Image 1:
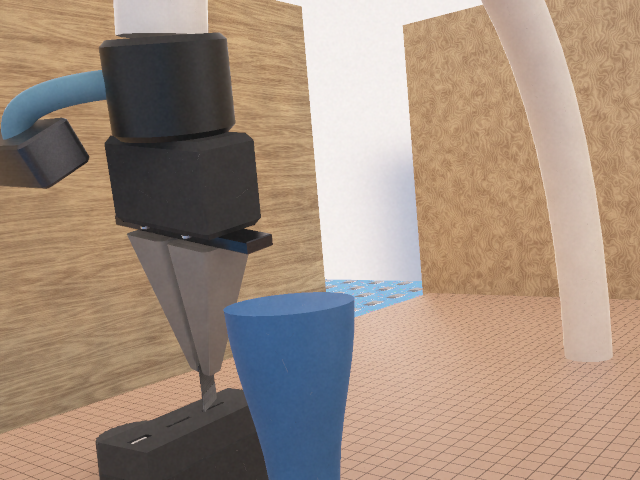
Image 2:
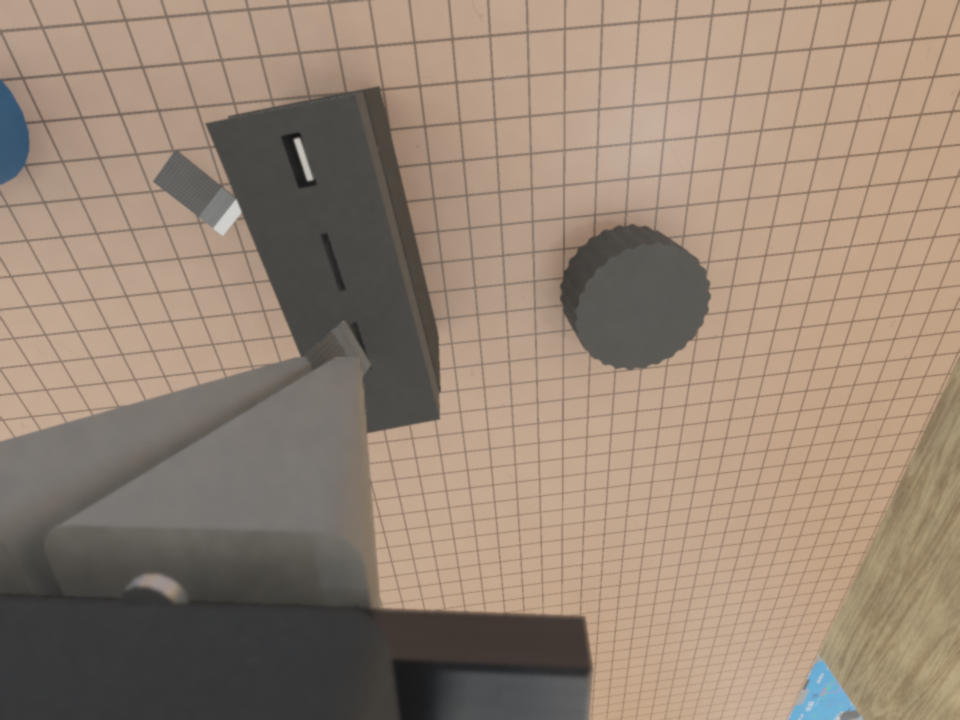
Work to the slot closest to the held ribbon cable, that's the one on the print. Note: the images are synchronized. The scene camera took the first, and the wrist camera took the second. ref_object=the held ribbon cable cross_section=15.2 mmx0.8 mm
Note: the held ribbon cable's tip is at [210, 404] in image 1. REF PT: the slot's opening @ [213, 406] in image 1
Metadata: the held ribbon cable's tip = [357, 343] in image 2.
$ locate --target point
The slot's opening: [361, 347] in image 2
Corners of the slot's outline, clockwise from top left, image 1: [201, 410], [221, 402], [224, 402], [204, 411]
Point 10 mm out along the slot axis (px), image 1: [211, 389]
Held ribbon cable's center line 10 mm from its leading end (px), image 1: [208, 388]
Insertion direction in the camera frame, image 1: [0.08, 0.99, 0.07]
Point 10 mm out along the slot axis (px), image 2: [357, 364]
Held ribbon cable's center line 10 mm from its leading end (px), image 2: [346, 355]
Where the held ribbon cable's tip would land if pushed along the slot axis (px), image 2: [357, 340]
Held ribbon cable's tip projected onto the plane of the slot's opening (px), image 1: [210, 407]
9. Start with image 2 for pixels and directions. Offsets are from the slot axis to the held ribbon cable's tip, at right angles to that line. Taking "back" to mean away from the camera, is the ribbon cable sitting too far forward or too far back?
too far forward
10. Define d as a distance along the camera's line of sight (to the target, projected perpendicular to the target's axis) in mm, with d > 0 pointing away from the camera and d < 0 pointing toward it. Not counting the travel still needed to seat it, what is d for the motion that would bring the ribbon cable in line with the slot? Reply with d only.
2
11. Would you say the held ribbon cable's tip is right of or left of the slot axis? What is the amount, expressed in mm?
1 mm left
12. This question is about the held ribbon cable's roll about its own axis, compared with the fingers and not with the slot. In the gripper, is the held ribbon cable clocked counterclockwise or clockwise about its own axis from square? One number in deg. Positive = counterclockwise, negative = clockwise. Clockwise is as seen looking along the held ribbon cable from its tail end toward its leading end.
23.9
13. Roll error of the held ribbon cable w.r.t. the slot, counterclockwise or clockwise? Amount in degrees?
16.1 deg counterclockwise
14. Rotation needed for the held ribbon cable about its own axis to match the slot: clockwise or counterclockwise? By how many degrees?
16.1 deg clockwise
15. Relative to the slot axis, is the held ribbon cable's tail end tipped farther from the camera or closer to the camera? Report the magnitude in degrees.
5.0 deg closer
